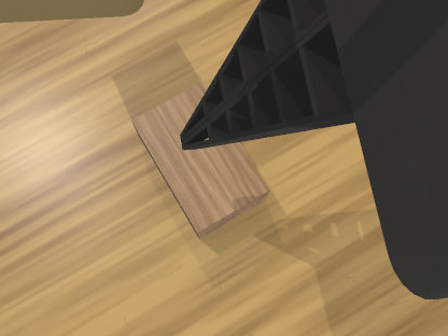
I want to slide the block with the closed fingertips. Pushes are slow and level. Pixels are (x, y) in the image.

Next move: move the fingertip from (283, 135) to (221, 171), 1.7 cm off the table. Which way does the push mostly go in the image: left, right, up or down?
left

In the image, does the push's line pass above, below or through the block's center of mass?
Below it

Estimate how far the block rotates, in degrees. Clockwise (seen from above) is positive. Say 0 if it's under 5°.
19
